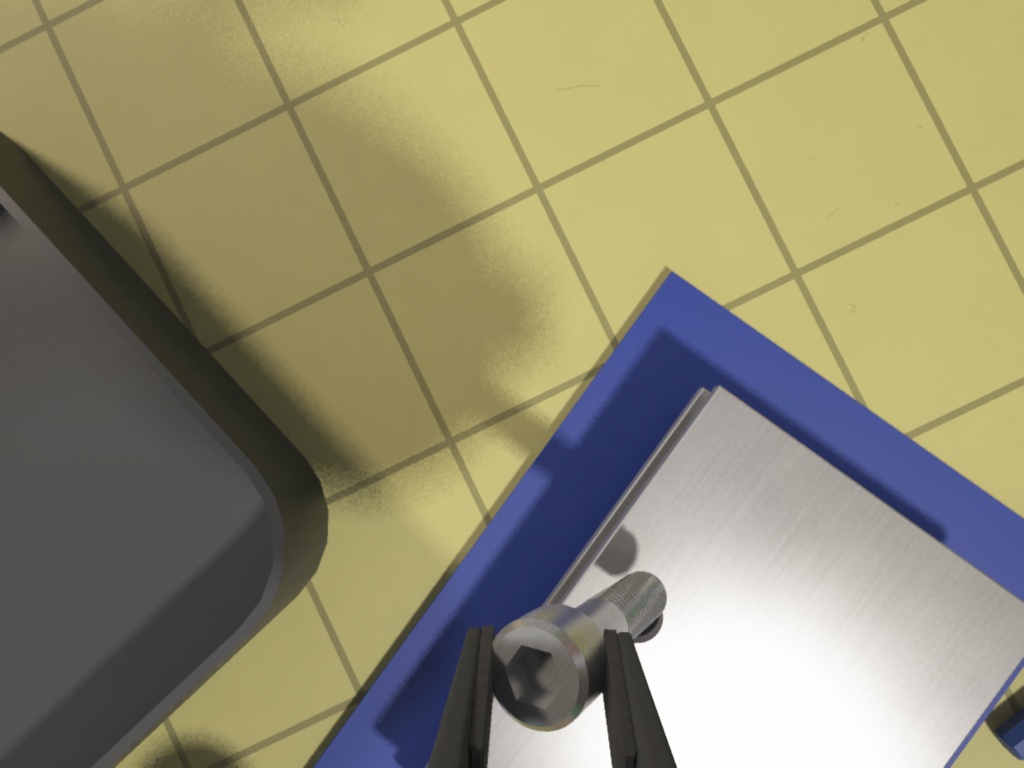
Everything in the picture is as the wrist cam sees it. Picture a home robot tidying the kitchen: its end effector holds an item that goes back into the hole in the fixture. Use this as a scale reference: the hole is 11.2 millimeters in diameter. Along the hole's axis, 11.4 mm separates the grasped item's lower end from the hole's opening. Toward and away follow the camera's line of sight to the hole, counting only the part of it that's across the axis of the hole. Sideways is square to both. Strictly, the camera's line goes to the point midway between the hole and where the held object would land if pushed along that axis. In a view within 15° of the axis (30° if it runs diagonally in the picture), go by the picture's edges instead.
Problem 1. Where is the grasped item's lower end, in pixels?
x=643, y=595
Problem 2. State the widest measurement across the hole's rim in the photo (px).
53 px
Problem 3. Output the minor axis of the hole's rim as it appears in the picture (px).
52 px
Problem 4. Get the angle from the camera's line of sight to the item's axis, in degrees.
21°
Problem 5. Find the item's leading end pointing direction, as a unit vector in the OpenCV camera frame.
[0.46, 0.03, 0.89]
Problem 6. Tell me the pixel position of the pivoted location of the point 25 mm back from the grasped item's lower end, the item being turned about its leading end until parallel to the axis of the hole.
x=665, y=632
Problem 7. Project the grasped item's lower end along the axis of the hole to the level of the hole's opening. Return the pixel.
x=636, y=581
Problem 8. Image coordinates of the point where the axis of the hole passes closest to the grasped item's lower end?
x=644, y=633
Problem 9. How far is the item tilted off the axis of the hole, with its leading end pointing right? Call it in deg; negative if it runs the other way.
22
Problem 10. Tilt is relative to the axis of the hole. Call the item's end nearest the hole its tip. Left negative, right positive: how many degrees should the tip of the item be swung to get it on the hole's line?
-22°
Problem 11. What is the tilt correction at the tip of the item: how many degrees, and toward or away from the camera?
12° toward the camera
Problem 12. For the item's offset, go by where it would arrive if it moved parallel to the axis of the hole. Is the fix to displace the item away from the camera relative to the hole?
Yes
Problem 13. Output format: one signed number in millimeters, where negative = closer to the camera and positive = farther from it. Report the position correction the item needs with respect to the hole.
6.7
